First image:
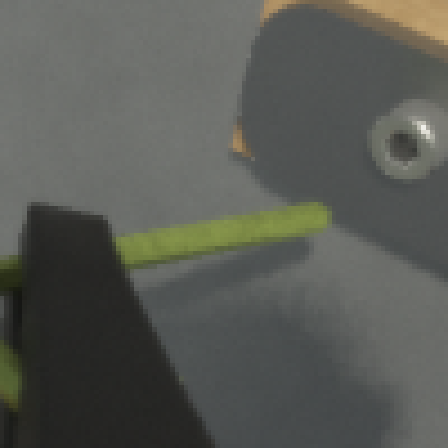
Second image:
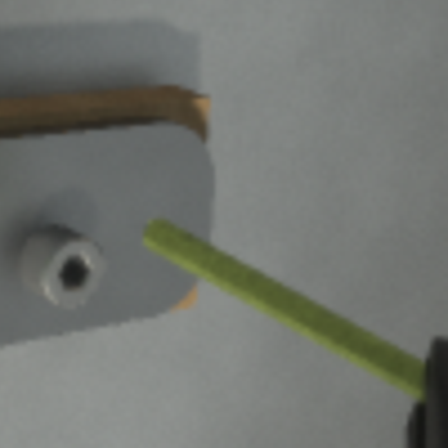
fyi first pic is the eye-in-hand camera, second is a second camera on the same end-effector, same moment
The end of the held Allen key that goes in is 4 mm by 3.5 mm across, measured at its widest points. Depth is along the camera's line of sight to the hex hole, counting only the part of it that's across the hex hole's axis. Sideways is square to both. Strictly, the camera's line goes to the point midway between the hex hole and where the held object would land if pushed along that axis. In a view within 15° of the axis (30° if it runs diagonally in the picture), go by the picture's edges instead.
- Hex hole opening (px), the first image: (400, 149)
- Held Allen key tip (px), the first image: (319, 217)
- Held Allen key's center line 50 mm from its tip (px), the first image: (20, 273)
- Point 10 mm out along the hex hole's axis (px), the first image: (361, 178)
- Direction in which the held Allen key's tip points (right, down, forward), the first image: [0.78, -0.11, 0.61]
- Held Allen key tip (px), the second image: (151, 231)
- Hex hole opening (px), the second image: (75, 273)
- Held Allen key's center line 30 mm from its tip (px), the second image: (348, 340)
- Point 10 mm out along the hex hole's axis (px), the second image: (122, 297)
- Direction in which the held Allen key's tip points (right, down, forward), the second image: [-0.78, -0.44, 0.44]
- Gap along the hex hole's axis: 10.0 mm
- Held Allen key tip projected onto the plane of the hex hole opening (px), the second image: (104, 209)
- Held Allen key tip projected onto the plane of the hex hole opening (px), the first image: (358, 187)
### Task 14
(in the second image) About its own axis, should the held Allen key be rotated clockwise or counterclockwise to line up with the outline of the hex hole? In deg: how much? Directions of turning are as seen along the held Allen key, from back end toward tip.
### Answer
Can't tell exactly from this view: probably between 21.0 deg clockwise and 12.0 deg counterclockwise. A closer look or another angle would help.
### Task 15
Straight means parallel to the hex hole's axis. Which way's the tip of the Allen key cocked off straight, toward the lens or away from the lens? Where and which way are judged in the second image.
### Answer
Toward
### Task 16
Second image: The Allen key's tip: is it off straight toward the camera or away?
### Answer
Toward, by 16.8°.
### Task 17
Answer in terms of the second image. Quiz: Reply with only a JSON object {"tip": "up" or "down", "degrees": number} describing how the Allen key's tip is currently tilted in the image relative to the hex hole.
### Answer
{"tip": "up", "degrees": 2.9}
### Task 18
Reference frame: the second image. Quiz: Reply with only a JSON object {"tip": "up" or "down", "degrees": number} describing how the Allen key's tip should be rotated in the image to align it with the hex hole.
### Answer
{"tip": "down", "degrees": 2.9}
